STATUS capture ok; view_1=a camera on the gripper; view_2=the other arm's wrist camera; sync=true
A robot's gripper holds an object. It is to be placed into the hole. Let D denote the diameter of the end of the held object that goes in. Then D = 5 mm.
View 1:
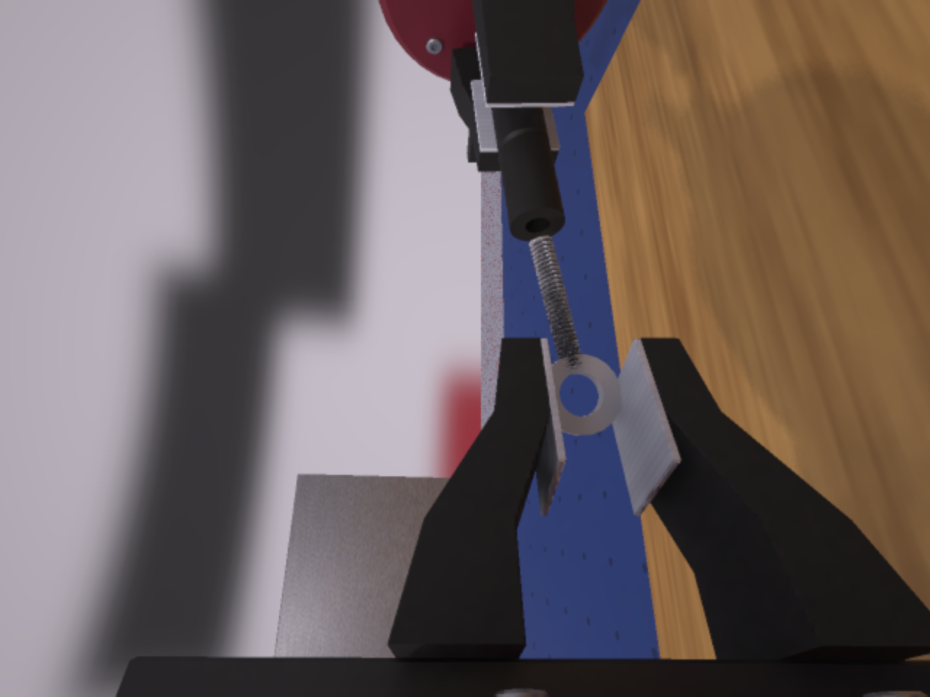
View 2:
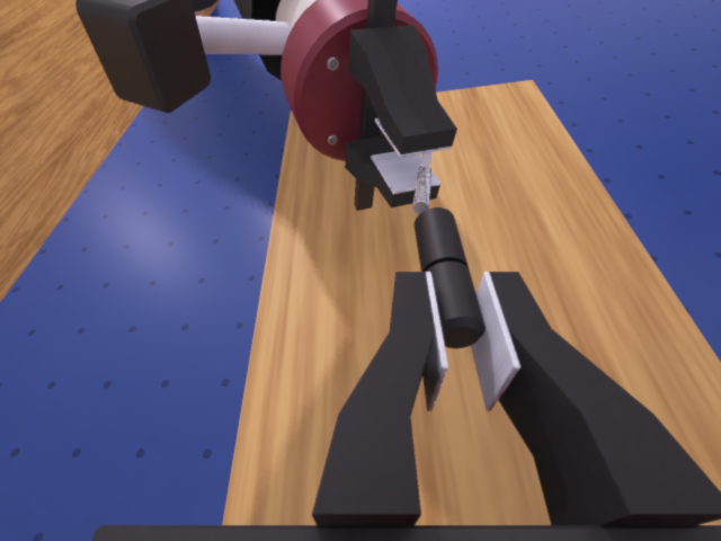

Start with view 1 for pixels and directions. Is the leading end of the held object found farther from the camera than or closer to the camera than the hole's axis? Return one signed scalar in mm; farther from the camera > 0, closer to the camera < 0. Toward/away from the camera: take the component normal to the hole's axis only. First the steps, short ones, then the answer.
View 1: tip at [540, 240], hole at [537, 225]
View 2: tip at [420, 207], hole at [434, 223]
Let g be the gap along the axis, d the offset away from view 1's camera, and s the offset to the right in view 1
s ≈ 0.0 mm
In view 1 it looks 3.1 mm out along the axis: 0.83 g + 0.56 d = 3.1
In view 2 it looks 5.7 mm out along the axis: 0.66 g - 0.44 d - 0.61 s = 5.7
Solving: g = 6.2 mm, d = -3.7 mm
Final answer: -3.7

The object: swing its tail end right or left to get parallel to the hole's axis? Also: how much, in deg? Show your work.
Tip at [540, 240]
30 mm back along its center line: [576, 383]
If it were straight, that would be at [565, 380]
The difference has a component of 11.0 px right
At about 5.45 px/mm, that's 11.0 / 5.45 = 2.0 mm
Its tail end leans asin(2.0 / 30) = 4° that way, so its tip points left
Final answer: left, 4°

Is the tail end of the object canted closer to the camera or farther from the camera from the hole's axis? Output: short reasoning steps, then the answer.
If it were straight, the object would be seen about 58° from end-on
It's seen about 70° from end-on
Its tail end leans 70 - 58 = 12° farther from the camera, so its tip points closer to the camera
Final answer: farther
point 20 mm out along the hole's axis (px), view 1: [552, 308]
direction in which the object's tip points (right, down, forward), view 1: [-0.21, -0.96, 0.17]
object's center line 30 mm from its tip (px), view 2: [425, 167]
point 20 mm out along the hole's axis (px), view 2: [425, 185]
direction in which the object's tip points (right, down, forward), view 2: [-0.18, 0.62, -0.76]
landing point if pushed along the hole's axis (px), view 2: [423, 220]
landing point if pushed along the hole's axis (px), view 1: [535, 215]

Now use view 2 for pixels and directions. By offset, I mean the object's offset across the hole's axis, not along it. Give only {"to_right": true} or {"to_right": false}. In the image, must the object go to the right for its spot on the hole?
{"to_right": true}

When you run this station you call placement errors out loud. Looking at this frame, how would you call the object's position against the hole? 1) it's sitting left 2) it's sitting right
1

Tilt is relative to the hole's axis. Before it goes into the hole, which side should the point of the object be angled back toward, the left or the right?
It should be angled back toward the right.

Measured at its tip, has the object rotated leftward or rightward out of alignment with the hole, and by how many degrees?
Leftward, 8°
